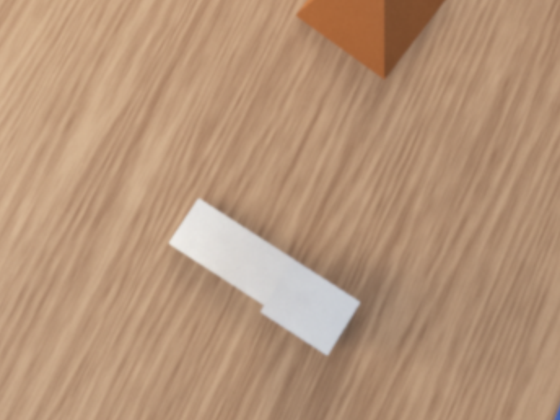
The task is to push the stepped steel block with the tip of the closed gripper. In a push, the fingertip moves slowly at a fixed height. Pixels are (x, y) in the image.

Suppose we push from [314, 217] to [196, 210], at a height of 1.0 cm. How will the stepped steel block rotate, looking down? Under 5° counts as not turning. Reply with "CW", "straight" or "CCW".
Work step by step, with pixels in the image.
In the image, it goes mostly left.
The center of mass is at [287, 288].
The push's line passes above the center of mass.
Pushing left, above the center of mass, turns it counterclockwise.
Answer: CCW
